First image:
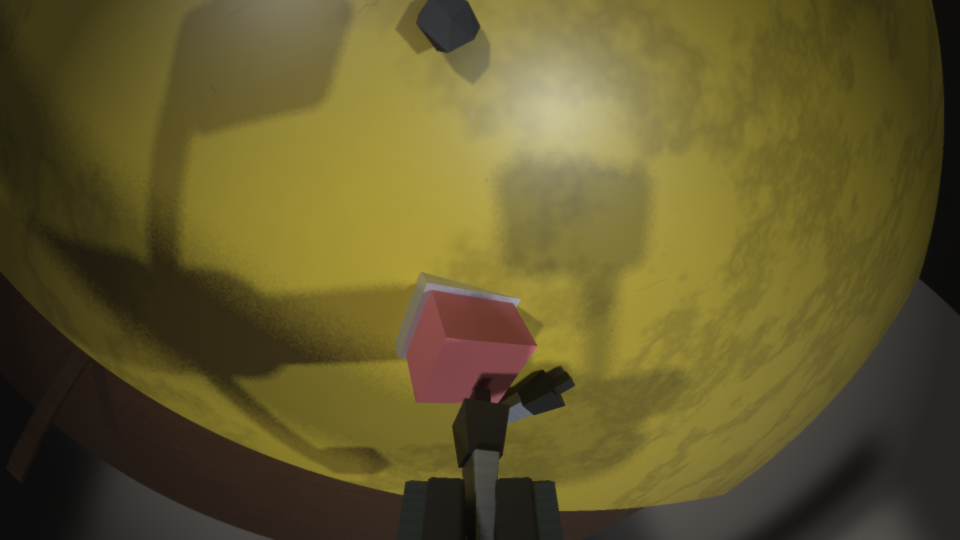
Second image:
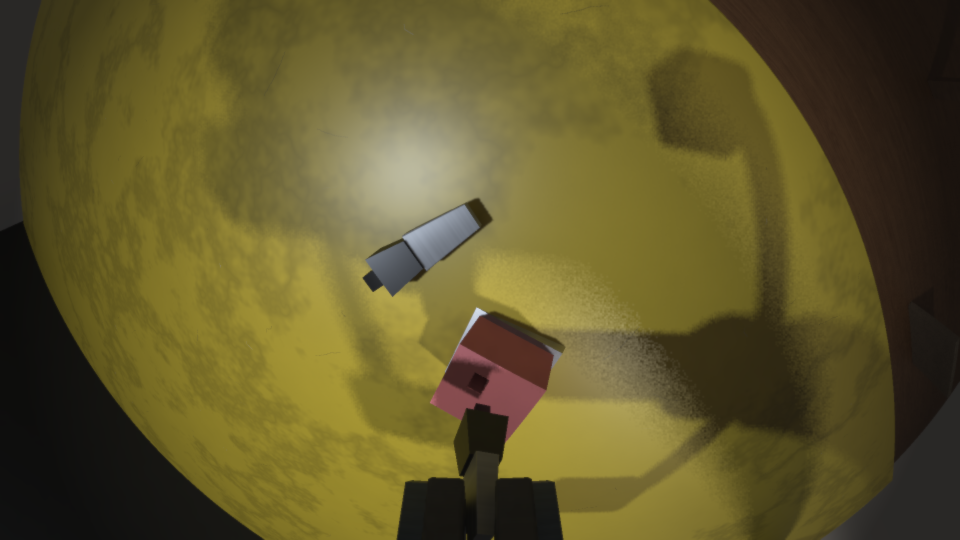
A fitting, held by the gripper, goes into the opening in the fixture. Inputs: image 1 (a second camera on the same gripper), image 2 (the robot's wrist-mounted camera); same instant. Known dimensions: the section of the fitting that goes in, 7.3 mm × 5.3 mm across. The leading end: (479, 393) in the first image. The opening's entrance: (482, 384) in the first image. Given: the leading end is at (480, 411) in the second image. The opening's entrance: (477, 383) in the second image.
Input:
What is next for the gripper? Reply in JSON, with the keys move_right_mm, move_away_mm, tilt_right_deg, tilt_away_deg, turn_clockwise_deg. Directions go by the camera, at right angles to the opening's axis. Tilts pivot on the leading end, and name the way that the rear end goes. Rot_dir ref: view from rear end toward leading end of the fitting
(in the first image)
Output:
{"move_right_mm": 1.8, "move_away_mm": 6.8, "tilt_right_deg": 16, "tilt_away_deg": 6, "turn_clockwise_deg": 8}
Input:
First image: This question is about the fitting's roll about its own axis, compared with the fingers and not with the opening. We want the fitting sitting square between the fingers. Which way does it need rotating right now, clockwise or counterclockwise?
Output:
It needs rotating counterclockwise, by 16°.
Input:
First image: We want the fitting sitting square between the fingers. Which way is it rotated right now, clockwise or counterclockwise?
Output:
Right now it's rotated clockwise, by 16°.
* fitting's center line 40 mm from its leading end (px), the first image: (479, 506)
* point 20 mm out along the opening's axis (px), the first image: (499, 430)
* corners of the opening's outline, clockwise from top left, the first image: (479, 378), (493, 378), (484, 391), (471, 391)
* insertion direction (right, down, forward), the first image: [-0.29, -0.55, 0.78]
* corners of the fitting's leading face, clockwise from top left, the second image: (475, 402), (490, 405), (484, 419), (470, 416)
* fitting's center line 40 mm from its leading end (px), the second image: (480, 507)
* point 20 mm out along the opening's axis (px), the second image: (459, 418)
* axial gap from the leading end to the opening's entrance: 8 mm
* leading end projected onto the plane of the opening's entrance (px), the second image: (486, 398)
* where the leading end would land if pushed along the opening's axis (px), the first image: (473, 376)
